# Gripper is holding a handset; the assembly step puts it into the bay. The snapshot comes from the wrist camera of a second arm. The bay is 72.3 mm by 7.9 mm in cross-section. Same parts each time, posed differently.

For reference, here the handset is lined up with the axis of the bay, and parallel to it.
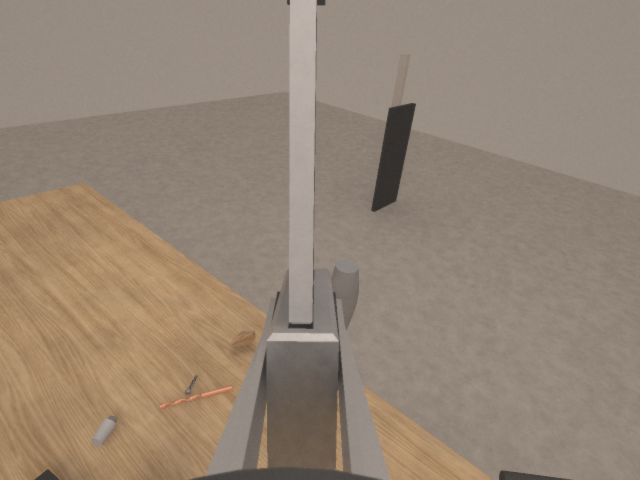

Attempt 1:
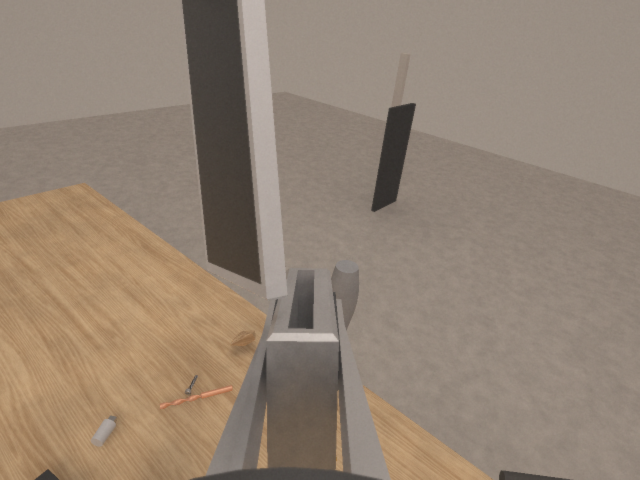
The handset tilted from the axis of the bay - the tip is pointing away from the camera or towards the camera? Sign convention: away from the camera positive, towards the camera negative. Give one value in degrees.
-4

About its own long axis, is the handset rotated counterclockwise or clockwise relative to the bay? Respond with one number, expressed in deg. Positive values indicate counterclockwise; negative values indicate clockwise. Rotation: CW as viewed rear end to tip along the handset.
30

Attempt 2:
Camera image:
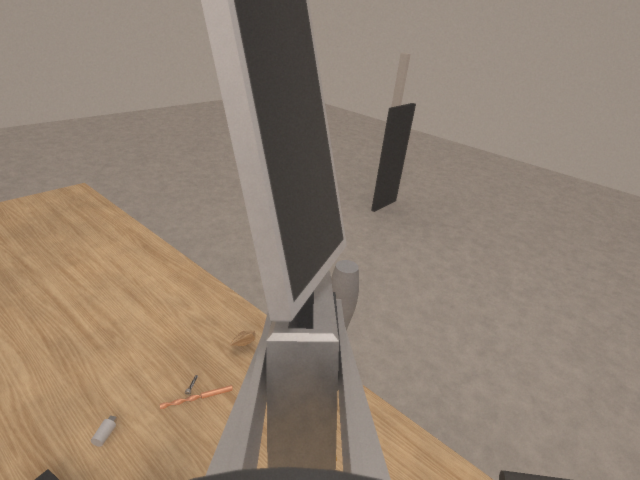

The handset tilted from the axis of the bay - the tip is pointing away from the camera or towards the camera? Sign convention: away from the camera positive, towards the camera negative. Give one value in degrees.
5

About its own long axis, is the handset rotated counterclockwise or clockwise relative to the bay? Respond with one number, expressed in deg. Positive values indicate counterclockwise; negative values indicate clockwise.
-18

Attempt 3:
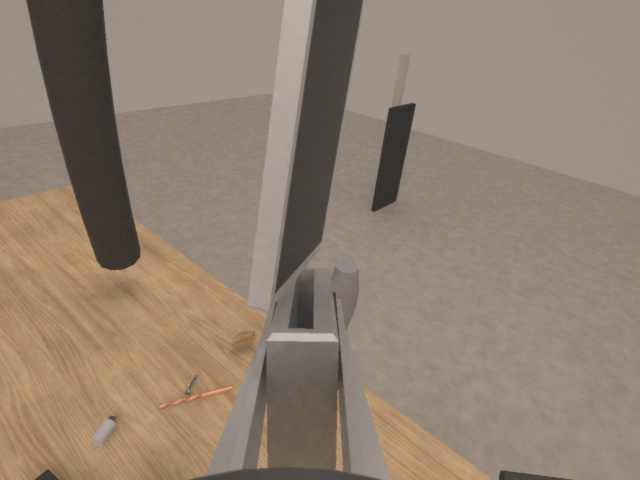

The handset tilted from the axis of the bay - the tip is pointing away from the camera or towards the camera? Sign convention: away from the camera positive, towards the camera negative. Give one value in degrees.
7

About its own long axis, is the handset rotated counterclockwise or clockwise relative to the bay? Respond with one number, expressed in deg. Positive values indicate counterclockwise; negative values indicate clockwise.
-13

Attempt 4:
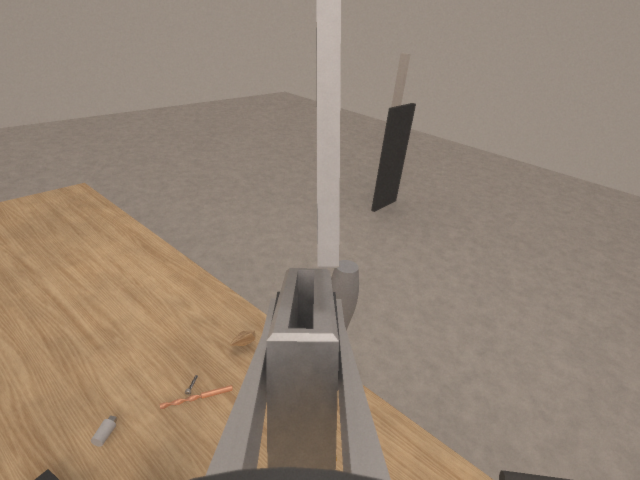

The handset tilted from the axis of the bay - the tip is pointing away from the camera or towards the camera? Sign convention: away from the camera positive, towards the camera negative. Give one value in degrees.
0

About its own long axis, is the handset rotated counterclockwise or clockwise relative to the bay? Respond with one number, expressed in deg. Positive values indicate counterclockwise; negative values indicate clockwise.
0

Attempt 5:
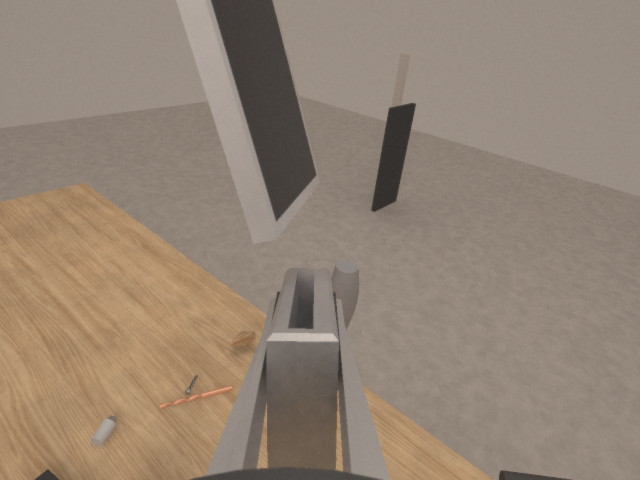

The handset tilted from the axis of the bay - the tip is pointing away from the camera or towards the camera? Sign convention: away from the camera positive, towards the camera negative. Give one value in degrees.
7

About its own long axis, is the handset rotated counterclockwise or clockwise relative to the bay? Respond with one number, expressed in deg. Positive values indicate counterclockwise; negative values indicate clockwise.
-12

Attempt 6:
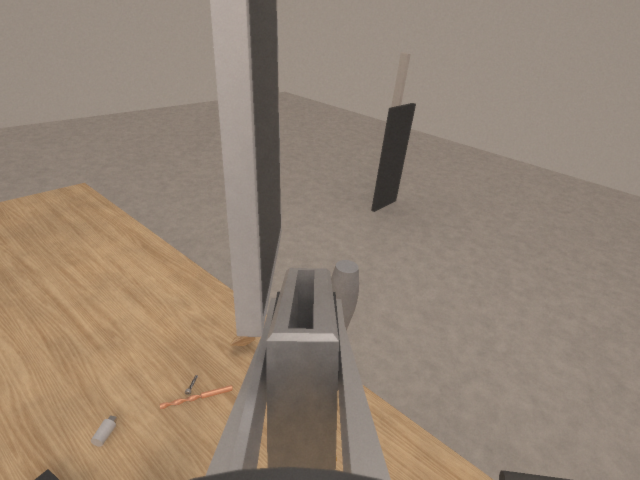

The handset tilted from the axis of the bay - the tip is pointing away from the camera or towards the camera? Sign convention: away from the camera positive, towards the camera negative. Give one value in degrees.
15

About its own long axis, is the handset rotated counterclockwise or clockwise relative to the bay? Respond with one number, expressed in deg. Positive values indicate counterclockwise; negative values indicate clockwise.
0

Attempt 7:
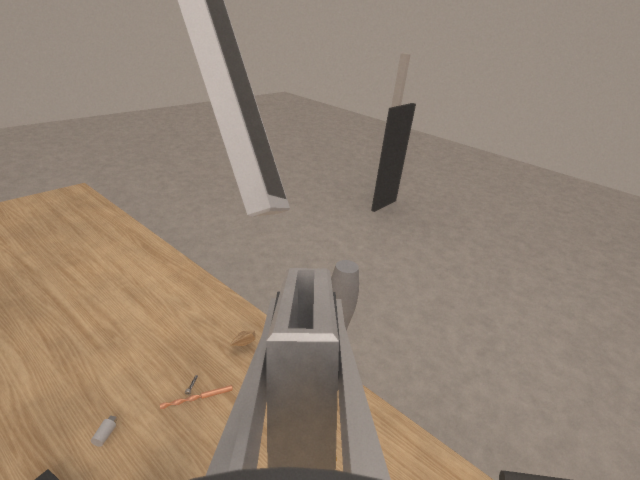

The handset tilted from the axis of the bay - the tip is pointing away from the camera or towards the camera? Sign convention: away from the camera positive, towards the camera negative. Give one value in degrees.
-8

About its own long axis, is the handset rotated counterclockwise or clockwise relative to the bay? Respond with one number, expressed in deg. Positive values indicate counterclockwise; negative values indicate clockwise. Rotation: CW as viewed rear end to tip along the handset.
0
